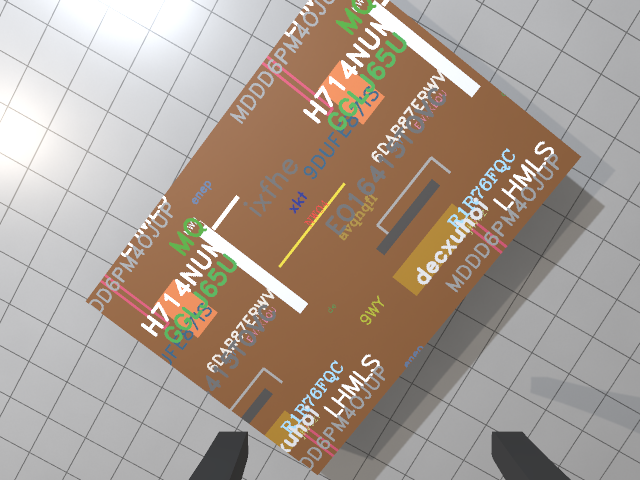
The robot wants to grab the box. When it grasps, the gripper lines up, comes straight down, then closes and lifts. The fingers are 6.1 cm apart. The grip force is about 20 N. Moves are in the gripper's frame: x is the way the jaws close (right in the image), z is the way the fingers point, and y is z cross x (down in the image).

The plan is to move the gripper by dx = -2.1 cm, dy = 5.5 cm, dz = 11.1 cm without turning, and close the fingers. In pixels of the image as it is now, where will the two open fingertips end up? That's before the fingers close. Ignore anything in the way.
(245, 435) and (370, 435)

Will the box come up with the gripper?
No.

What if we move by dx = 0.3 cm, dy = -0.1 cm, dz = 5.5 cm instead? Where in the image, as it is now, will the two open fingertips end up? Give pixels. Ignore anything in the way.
(280, 363) and (449, 363)

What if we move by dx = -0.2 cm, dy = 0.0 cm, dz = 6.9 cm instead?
(270, 353) and (427, 352)

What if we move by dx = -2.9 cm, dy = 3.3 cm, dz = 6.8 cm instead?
(203, 436) and (357, 436)
